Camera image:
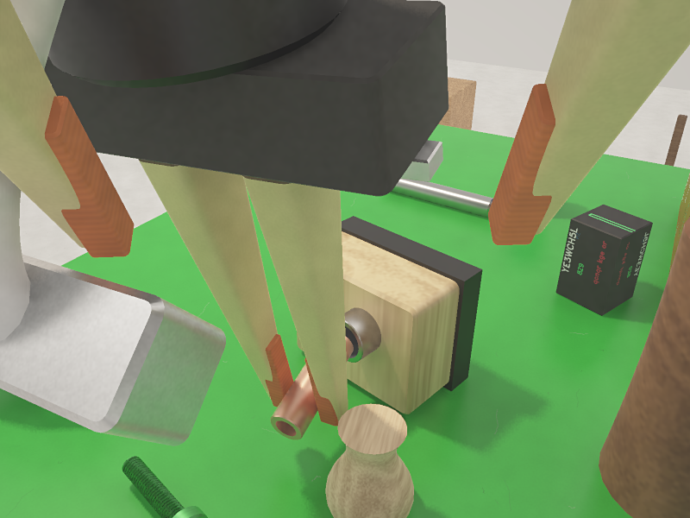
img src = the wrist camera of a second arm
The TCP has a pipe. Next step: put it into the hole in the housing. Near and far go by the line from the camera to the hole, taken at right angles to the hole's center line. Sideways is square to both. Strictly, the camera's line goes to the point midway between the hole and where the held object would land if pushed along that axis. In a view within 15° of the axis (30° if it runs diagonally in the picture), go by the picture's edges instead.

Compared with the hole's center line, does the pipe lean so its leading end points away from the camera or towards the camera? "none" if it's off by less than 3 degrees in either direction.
none
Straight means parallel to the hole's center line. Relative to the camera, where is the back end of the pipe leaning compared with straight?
Toward the camera
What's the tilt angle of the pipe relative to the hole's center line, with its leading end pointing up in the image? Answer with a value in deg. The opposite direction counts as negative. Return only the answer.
+21
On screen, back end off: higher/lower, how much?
Lower, 21°
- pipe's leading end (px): (338, 343)
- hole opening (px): (344, 341)
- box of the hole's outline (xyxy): [331, 324, 358, 358]
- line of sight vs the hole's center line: 54 degrees
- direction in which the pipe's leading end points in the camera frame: [0.43, -0.62, 0.66]
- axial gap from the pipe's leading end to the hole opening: 3.8 mm
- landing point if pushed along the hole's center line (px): (344, 339)
